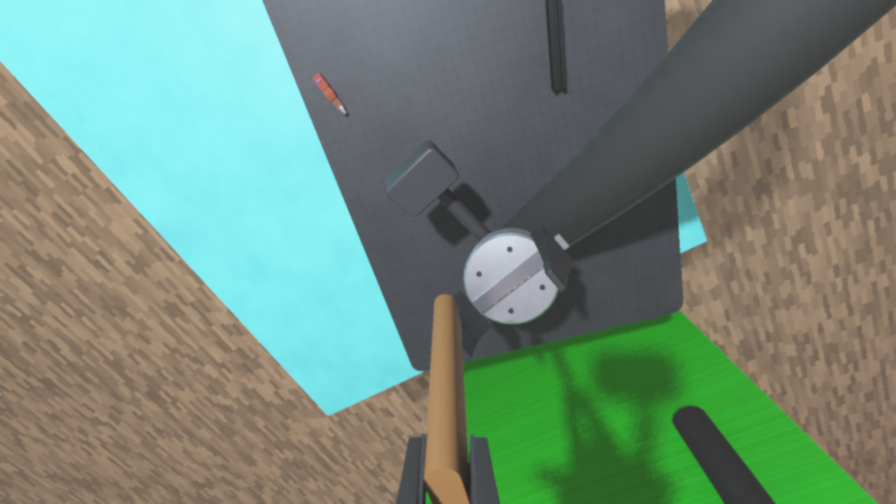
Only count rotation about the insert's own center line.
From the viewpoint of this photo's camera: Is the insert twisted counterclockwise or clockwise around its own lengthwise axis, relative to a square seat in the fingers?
Counterclockwise
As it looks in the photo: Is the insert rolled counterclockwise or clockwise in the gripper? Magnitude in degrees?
14° counterclockwise
